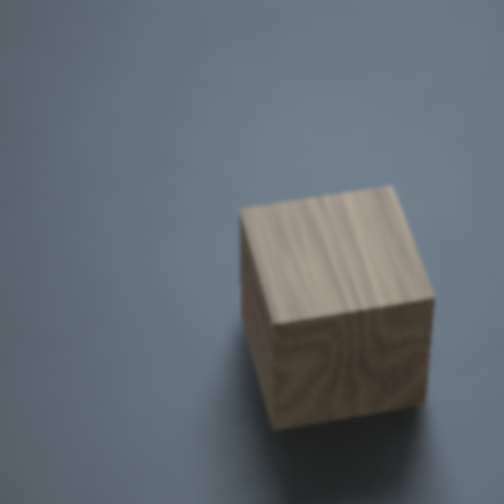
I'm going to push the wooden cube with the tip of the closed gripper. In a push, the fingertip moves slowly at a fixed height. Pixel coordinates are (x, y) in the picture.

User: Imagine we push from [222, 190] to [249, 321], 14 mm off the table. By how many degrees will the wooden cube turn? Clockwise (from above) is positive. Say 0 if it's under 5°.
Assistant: -27
